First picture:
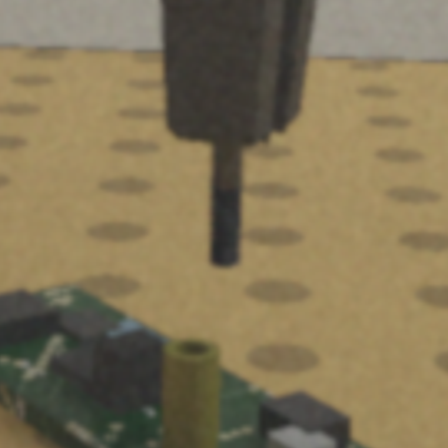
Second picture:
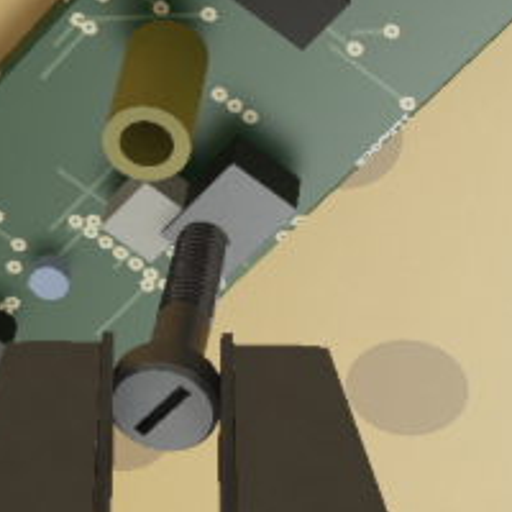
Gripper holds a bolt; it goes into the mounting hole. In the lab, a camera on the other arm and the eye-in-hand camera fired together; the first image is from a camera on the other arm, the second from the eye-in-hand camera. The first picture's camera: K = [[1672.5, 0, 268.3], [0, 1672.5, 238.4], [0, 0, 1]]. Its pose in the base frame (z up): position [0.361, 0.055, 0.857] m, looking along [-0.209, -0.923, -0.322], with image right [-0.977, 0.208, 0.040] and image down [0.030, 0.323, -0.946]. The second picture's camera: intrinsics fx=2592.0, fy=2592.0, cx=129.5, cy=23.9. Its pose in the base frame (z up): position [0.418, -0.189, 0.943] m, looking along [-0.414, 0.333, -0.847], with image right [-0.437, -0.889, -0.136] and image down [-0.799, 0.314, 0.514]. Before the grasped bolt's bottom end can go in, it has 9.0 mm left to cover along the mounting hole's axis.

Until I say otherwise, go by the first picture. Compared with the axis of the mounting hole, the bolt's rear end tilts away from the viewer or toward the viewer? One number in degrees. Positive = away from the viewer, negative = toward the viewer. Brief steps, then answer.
If it were straight, the bolt would be seen about 70° from end-on
It's seen about 69° from end-on
Its rear end leans 70 - 69 = 1° toward the viewer, so its leading end points away from the viewer
Answer: -1

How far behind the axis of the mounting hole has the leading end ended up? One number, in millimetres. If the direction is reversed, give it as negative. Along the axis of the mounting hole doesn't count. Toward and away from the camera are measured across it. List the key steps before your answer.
The first picture: leading end at [224, 263], mounting hole at [192, 348]
The second picture: leading end at [203, 242], mounting hole at [146, 143]
Let g be the gap along the axis, d the offset away from the first picture's camera, and s the offset to the right in the first picture
s ≈ 3.5 mm
In the first picture it looks 10.1 mm out along the axis: 0.92 g + 0.38 d = 10.1
In the second picture it looks 5.7 mm across the axis (right is positive): 0.9 d + 0.44 s = 5.7
Solving: g = 9.1 mm, d = 4.6 mm
Answer: 4.6
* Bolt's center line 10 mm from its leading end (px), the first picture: [226, 182]
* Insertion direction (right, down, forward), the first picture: [-0.04, 0.95, 0.32]
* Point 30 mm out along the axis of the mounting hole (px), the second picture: [86, 396]
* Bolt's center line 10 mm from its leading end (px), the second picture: [183, 325]
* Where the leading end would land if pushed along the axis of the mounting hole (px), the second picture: [217, 172]
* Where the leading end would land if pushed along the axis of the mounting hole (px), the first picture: [222, 334]

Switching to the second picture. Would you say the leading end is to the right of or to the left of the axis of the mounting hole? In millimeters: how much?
5.7 mm right

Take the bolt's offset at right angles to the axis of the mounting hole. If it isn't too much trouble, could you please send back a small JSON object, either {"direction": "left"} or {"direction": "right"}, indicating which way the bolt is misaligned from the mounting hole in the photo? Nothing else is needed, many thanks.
{"direction": "right"}
